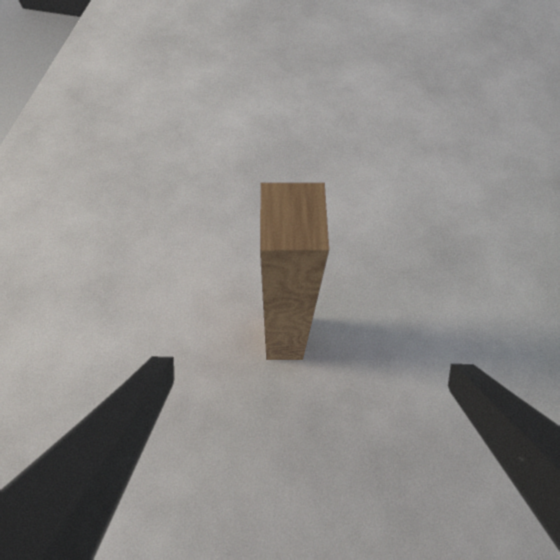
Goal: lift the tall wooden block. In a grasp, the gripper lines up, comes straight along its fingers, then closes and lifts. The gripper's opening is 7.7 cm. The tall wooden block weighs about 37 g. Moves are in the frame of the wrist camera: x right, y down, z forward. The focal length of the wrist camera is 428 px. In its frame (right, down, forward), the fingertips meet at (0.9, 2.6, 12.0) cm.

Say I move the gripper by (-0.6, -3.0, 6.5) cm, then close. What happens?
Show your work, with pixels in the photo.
Open fingertips: (198, 267) and (376, 272)
Their height above the table: 6.7 cm
Way in: clear.
The fingers overlap it by 3.9 cm from their tips.
Width at the pads: 2.0 cm
Once gripped, the pads press on it head-on.
Weight: about 37 g
Center of mass: (287, 295)
The pads can hold that.
Answer: It's held firmly, and lifts cleanly.

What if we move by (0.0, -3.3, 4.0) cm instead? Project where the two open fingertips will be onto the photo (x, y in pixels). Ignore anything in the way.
(200, 258) and (406, 264)

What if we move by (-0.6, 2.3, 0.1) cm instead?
(155, 450) and (427, 456)

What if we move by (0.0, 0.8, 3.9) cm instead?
(200, 367) and (407, 372)

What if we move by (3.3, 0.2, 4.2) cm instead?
(288, 350) and (490, 355)
